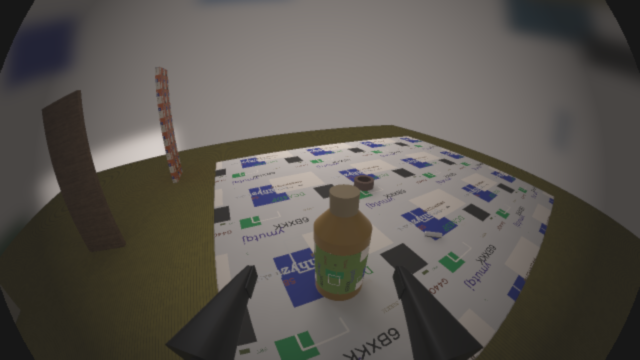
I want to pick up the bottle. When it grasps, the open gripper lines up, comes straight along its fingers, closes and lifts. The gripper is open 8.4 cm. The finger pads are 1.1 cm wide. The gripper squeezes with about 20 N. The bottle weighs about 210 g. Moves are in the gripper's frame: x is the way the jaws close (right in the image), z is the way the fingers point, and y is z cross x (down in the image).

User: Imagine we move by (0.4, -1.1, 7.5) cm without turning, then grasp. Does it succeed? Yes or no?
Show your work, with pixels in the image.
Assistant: Open fingertips: (282, 196) and (378, 196)
Their height above the table: 13.2 cm
Way in: clear.
The fingers overlap it by 0.2 cm from their tips.
They only catch its edge, so the first finger pushes it aside.
Answer: No

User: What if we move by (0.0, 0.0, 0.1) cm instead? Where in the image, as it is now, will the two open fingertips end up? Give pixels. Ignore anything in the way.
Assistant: (257, 268) and (393, 269)

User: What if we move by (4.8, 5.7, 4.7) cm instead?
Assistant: (332, 274) and (416, 268)
